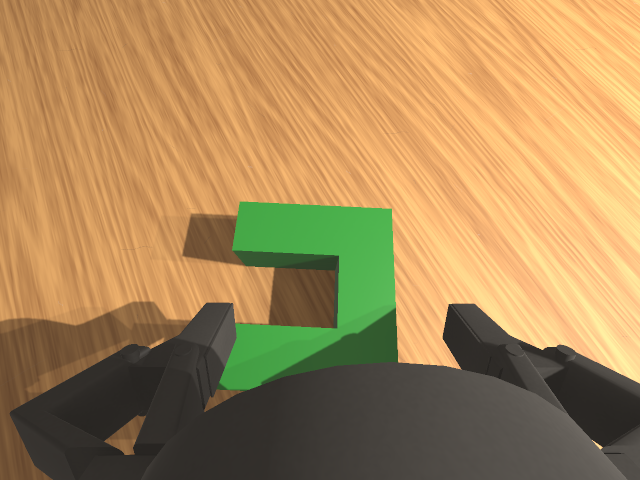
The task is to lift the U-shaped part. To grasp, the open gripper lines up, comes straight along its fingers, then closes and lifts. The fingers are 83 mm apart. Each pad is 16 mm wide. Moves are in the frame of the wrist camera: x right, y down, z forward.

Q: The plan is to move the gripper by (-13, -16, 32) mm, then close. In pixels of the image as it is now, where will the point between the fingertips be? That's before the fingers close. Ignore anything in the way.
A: (309, 270)

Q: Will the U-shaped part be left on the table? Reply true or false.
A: false
